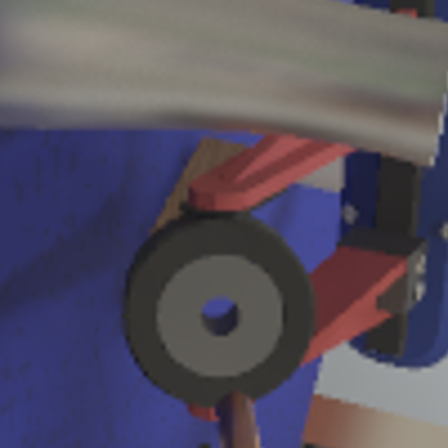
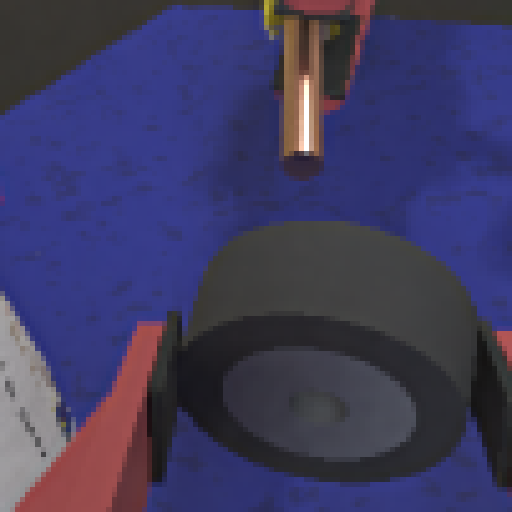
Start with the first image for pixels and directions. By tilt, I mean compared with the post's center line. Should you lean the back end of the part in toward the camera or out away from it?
toward
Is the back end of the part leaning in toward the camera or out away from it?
away
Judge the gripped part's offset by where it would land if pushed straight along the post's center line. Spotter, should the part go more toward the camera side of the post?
No
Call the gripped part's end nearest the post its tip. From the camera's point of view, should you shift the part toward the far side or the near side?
The far side
